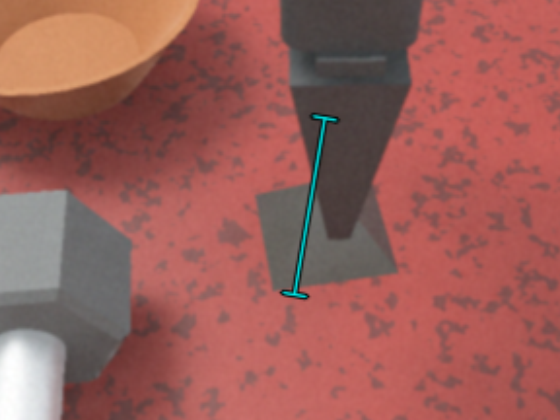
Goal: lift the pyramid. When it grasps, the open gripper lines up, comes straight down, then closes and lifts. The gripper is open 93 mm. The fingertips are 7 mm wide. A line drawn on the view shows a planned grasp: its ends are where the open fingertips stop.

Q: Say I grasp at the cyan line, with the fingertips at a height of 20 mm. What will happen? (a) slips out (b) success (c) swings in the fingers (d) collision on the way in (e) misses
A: a
